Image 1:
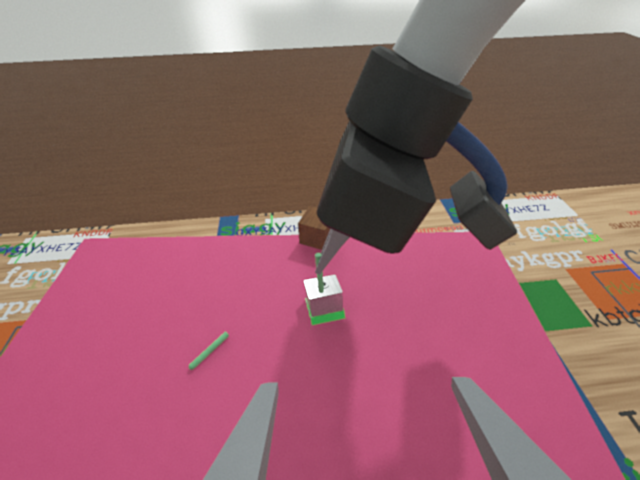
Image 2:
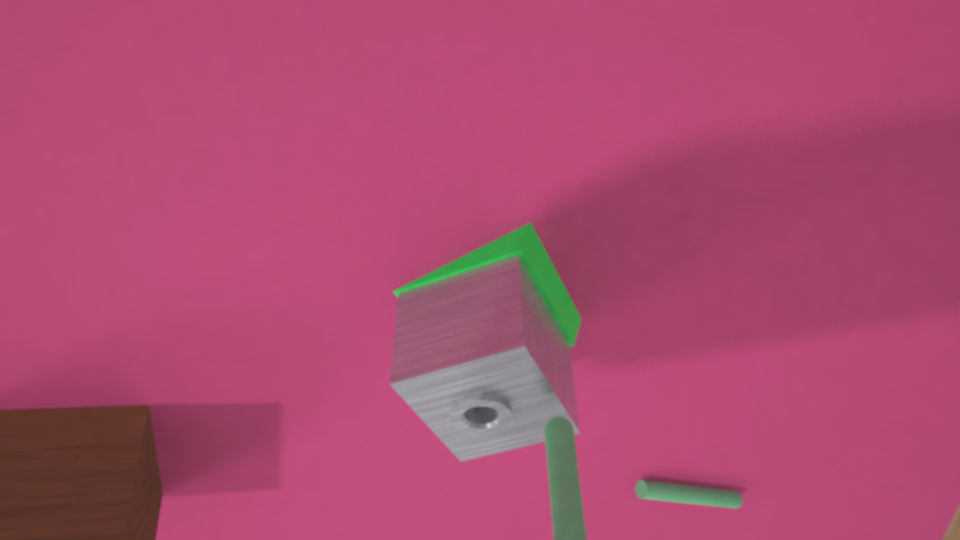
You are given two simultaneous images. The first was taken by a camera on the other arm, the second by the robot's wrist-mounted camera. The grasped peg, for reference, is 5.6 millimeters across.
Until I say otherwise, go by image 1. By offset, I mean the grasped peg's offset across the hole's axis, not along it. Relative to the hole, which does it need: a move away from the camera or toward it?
away
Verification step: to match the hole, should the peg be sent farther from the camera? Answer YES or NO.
YES
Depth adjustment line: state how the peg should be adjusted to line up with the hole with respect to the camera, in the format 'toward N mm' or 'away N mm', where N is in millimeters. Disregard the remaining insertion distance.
away 15 mm
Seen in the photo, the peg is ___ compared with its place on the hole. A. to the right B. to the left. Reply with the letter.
B
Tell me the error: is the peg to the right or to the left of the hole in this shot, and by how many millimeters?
To the left, 2 millimeters
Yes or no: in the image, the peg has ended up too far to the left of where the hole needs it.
Yes
